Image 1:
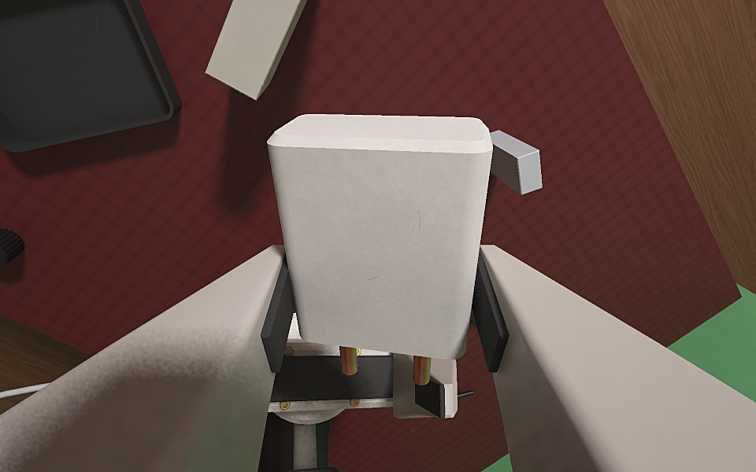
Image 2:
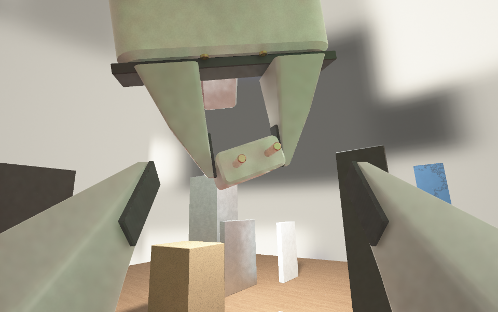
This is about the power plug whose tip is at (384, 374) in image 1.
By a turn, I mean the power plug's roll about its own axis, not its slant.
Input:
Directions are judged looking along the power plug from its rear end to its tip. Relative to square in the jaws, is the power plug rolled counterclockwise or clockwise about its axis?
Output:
Clockwise
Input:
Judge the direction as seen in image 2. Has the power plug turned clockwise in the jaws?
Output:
No
